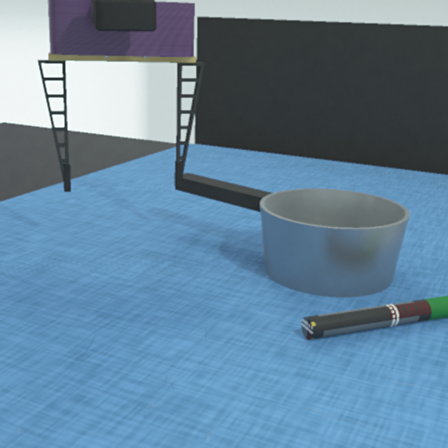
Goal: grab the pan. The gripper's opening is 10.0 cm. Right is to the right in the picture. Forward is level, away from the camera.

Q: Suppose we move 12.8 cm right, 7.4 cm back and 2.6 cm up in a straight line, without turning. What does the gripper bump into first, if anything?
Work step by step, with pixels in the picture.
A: Path of the gripper's tip: [124, 188] to [263, 185]
Height above the table: 5.1 cm to 7.7 cm
Nothing is in the way.
Answer: Nothing
